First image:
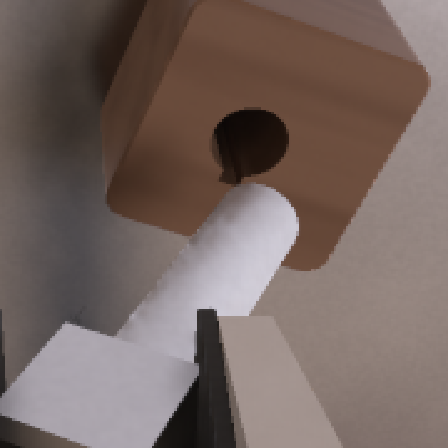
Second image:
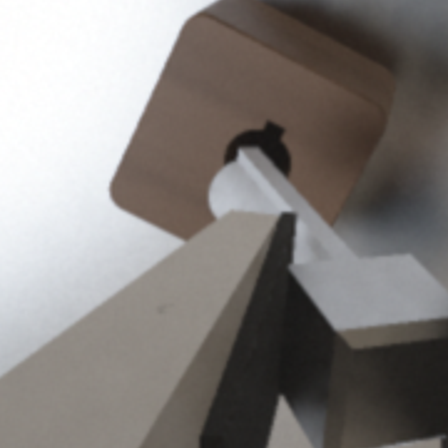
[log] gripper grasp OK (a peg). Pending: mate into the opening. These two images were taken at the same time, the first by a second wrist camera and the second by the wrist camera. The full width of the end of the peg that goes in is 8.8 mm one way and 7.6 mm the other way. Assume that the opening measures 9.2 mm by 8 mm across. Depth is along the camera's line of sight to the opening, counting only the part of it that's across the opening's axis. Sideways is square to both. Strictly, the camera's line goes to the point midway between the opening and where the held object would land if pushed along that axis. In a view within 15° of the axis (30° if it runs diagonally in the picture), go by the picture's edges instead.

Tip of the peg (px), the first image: [258, 220]
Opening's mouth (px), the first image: [249, 142]
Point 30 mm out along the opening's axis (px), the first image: [306, 335]
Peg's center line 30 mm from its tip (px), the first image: [113, 426]
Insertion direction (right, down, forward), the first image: [-0.03, -0.50, 0.86]
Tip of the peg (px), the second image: [244, 193]
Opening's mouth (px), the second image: [257, 161]
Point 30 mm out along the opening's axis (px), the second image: [192, 265]
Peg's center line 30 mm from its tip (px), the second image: [356, 335]
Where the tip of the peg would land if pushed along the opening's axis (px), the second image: [266, 156]
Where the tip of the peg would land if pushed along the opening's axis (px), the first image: [238, 149]
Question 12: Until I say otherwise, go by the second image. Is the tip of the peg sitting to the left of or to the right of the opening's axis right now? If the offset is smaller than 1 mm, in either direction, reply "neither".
neither
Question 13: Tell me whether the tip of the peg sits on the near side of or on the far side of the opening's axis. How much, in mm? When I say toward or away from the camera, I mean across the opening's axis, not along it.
Near side, 1 mm
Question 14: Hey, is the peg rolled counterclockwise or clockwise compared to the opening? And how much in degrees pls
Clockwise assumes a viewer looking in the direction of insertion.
Counterclockwise, 21°
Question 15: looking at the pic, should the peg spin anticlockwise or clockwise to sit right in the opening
clockwise
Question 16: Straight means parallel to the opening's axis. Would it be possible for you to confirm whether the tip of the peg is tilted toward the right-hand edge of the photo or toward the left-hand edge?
It is tilted toward the left-hand edge.
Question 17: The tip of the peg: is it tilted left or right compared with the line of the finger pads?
Left
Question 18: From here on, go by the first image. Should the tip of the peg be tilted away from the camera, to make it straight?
No
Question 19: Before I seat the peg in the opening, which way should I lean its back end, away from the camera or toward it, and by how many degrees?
Away from the camera, by 10 degrees.
